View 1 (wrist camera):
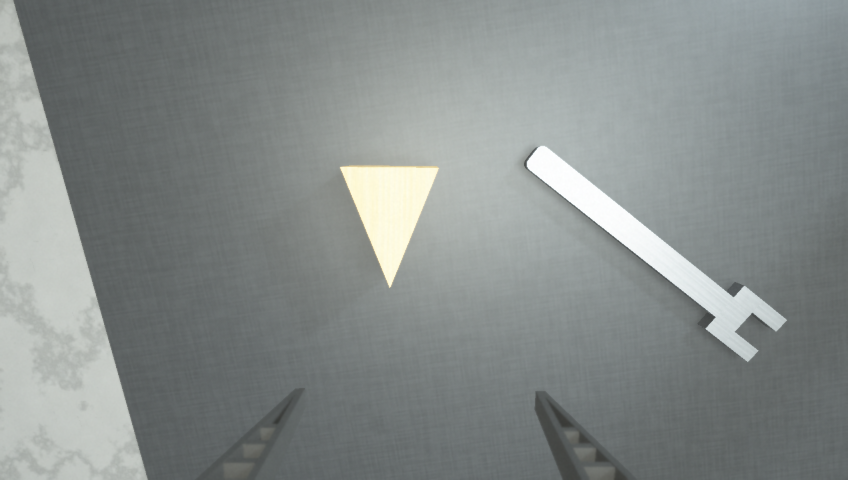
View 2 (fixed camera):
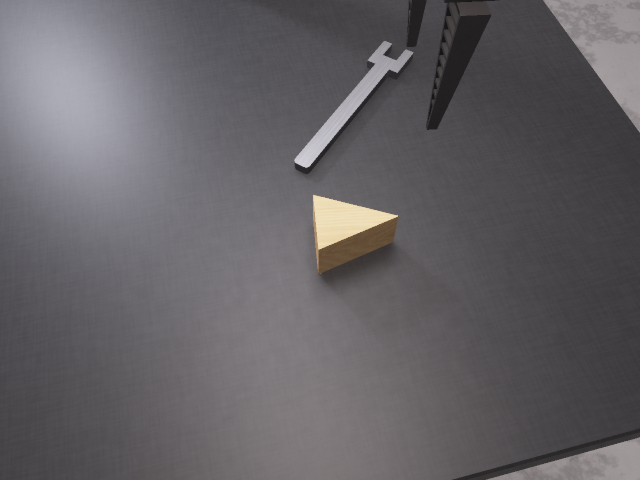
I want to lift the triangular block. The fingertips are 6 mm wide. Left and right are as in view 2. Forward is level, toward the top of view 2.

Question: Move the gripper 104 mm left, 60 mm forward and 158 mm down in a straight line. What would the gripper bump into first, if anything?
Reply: The table
